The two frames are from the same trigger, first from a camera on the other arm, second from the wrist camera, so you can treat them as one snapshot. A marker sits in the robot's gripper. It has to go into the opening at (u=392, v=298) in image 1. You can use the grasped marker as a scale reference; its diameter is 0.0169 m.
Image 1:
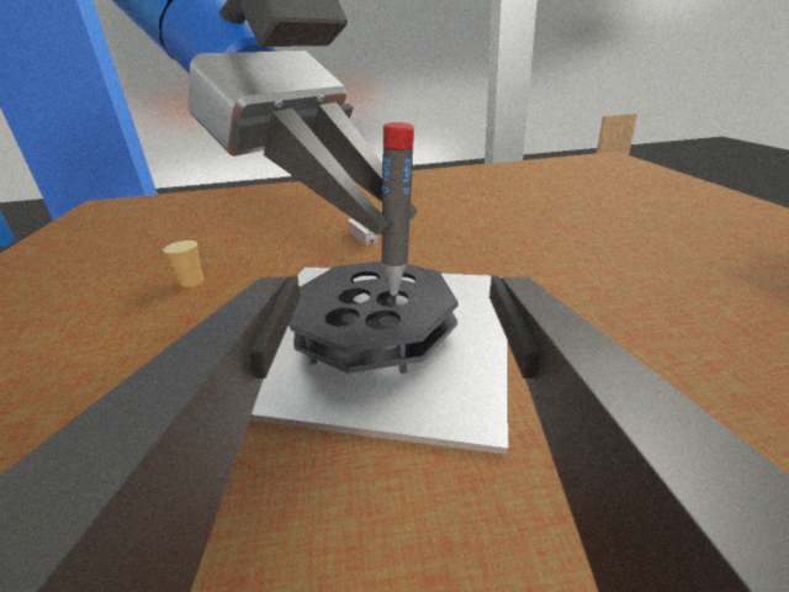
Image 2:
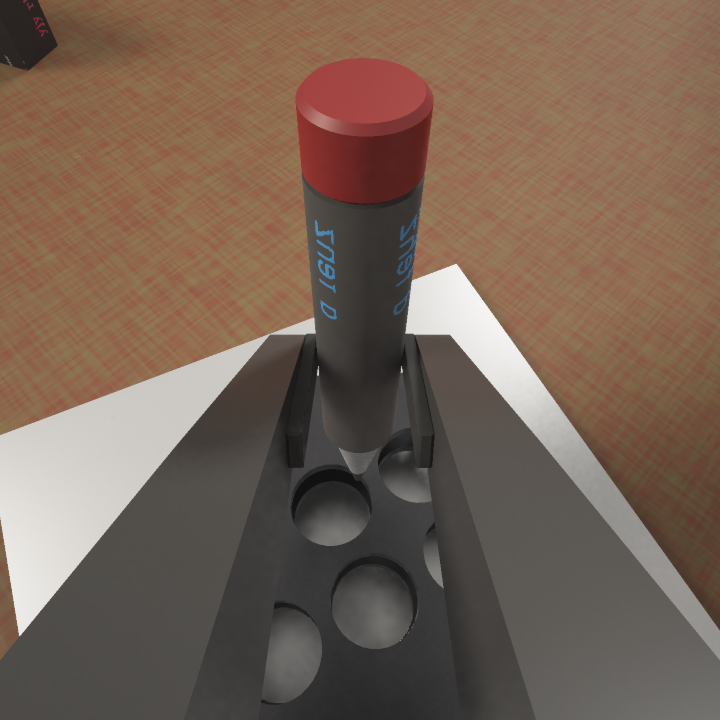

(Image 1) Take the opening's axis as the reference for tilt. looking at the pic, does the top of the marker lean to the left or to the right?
right
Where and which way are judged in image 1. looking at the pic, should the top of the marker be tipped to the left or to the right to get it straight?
left
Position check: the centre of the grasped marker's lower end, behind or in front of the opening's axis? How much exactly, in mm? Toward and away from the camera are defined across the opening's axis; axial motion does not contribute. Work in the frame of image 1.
10 mm in front
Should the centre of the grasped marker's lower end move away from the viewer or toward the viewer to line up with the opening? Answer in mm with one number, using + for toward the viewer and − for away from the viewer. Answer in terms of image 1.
-10
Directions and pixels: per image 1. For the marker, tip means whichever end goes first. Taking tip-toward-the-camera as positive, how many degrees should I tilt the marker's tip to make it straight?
3 degrees
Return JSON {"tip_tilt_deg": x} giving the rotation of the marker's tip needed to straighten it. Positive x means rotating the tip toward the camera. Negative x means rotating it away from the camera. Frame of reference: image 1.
{"tip_tilt_deg": 3}
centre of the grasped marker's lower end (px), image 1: (393, 303)
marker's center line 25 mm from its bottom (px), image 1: (394, 271)
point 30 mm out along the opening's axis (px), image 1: (389, 258)
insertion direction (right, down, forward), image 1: [0.06, 0.87, 0.49]
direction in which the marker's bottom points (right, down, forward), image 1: [-0.03, 0.84, 0.54]
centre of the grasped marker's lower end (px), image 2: (357, 478)
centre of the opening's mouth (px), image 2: (331, 503)
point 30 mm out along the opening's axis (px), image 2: (328, 467)
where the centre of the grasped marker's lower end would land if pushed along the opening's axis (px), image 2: (357, 480)
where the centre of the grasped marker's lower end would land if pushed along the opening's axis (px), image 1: (393, 305)
